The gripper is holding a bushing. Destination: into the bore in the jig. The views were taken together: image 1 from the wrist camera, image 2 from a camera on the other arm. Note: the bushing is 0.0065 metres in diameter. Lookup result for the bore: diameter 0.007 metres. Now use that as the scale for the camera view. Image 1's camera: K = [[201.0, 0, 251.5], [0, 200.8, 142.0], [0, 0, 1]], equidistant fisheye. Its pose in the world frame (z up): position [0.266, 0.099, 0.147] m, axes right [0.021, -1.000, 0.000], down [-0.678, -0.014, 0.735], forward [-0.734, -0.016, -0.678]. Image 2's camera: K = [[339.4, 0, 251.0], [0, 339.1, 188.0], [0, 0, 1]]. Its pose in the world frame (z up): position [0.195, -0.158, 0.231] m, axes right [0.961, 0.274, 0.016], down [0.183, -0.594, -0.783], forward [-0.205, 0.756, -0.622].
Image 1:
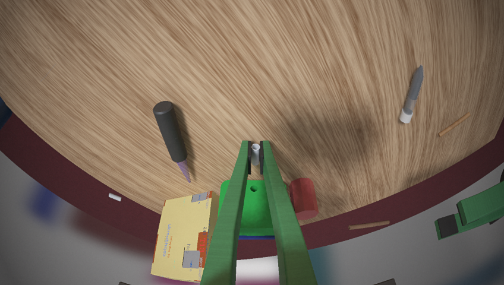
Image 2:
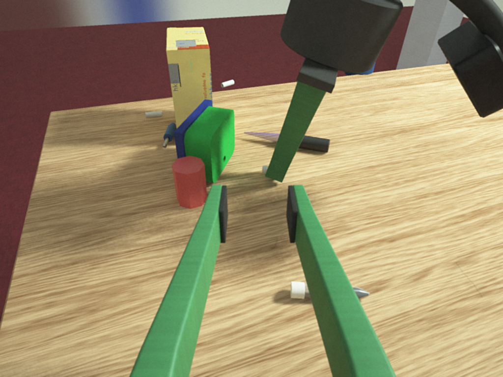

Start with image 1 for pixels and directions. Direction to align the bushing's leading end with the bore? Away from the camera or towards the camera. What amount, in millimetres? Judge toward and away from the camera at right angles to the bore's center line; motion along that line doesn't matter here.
towards, 3 mm
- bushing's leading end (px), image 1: (255, 162)
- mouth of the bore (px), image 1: (253, 188)
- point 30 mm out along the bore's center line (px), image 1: (255, 170)
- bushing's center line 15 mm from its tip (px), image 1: (255, 150)
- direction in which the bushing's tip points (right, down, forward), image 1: [0.00, 0.65, 0.76]
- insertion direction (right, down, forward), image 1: [-0.02, 0.68, 0.73]
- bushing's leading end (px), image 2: (262, 168)
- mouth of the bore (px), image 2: (224, 159)
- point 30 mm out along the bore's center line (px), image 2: (254, 164)
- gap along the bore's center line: 38 mm
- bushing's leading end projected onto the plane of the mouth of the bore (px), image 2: (224, 162)
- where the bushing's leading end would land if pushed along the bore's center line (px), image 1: (253, 185)

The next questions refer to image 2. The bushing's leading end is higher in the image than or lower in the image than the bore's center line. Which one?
lower
